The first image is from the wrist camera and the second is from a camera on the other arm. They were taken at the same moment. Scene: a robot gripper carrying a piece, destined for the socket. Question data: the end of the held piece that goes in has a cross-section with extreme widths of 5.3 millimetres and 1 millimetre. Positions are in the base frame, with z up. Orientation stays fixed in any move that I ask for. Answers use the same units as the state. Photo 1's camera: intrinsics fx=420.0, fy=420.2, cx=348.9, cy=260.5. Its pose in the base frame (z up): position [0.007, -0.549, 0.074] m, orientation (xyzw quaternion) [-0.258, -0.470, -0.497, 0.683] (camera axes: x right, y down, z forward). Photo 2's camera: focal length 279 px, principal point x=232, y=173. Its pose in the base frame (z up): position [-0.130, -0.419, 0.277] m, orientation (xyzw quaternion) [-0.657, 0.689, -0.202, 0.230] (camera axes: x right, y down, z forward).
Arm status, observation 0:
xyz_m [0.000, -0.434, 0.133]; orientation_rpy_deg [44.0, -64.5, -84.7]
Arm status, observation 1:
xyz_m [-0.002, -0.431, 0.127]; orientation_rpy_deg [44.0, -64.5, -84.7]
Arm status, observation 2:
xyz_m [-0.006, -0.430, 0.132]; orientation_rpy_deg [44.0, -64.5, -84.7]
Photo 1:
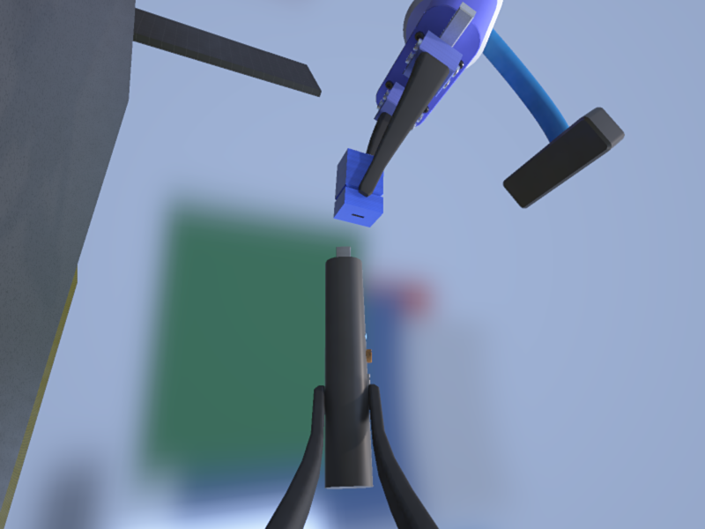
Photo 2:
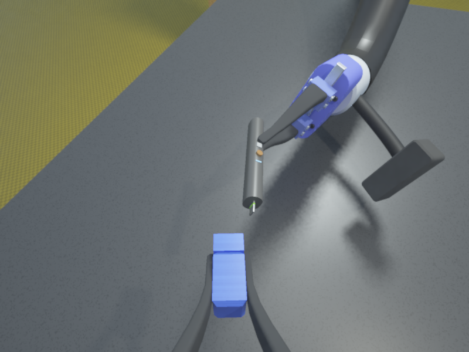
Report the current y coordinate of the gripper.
-0.430

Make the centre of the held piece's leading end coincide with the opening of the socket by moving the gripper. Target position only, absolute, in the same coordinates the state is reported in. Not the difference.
[-0.028, -0.417, 0.146]

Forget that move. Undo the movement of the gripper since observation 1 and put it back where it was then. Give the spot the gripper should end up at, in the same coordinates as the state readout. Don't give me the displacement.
[-0.002, -0.431, 0.127]

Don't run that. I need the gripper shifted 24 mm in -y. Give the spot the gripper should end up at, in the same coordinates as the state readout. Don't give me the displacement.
[-0.006, -0.454, 0.132]

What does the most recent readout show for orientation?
[44.0, -64.5, -84.7]
